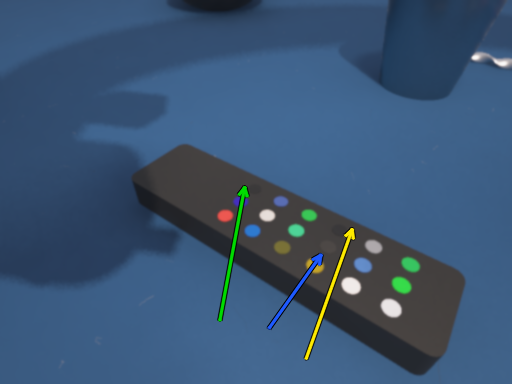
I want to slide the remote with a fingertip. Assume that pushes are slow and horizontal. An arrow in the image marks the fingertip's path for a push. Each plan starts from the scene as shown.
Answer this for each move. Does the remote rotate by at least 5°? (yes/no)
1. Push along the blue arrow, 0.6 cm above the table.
yes
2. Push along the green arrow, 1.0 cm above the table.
yes
